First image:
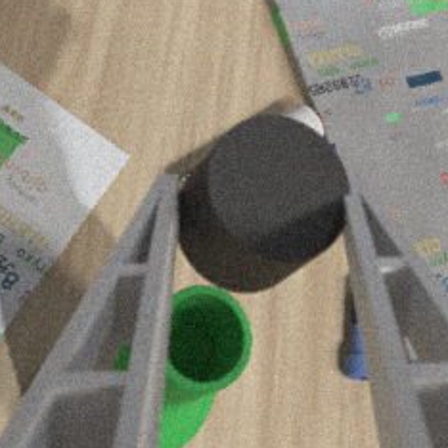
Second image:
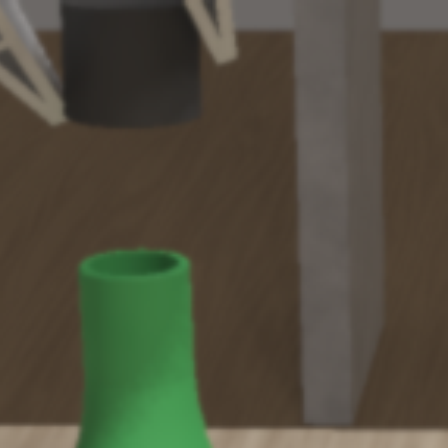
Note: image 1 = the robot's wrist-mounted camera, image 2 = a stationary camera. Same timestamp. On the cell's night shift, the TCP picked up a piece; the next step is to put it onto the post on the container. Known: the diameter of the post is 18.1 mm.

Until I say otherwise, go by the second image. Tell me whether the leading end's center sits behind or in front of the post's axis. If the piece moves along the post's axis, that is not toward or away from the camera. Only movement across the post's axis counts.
behind
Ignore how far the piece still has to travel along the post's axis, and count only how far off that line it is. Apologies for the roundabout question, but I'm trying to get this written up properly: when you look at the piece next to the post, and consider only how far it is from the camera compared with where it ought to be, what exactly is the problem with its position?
It's too far from the camera
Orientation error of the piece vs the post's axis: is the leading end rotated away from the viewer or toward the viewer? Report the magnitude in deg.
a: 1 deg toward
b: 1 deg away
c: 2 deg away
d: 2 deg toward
d
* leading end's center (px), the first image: [240, 223]
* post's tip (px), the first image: [204, 337]
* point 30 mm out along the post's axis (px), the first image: [258, 305]
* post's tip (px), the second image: [133, 263]
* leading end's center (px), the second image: [132, 116]
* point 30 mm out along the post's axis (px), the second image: [124, 78]
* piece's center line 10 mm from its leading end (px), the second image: [131, 54]
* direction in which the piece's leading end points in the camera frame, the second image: [0.00, 0.93, 0.37]
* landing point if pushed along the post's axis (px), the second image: [138, 240]
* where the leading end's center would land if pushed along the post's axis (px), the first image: [205, 253]
